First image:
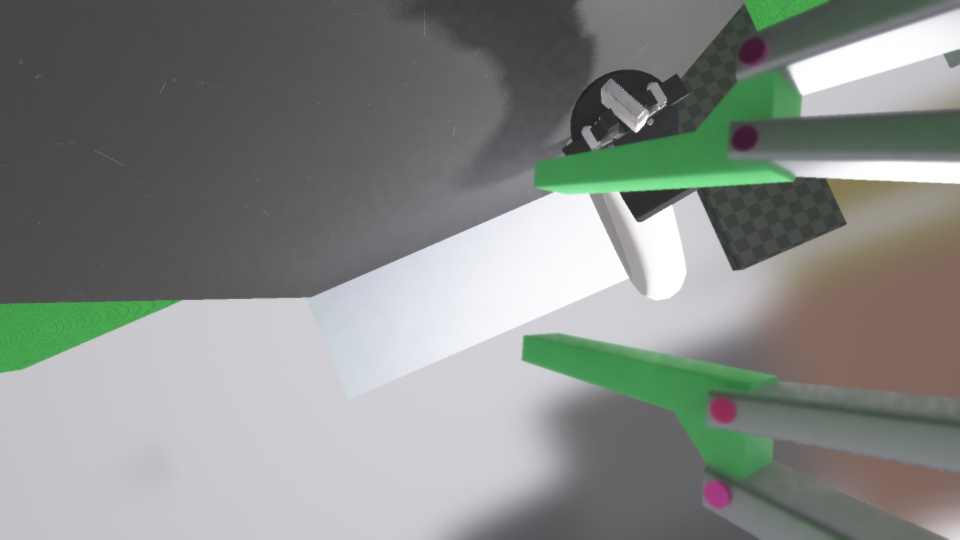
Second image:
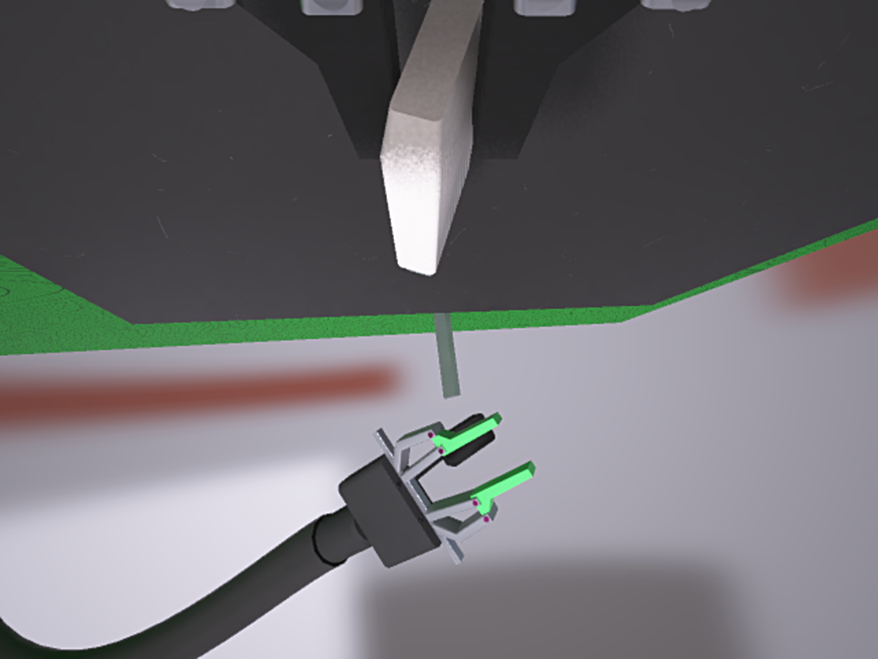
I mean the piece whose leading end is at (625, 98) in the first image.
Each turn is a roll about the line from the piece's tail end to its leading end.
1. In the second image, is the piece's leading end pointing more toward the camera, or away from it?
away

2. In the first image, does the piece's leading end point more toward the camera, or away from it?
toward

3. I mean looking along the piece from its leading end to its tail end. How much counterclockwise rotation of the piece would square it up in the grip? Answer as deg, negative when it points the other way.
-16

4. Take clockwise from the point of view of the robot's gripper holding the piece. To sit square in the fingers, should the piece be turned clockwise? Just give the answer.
no

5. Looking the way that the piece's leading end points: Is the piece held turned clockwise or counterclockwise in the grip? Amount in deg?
16° clockwise

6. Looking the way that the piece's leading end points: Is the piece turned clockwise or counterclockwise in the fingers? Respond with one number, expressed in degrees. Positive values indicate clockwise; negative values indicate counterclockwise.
16
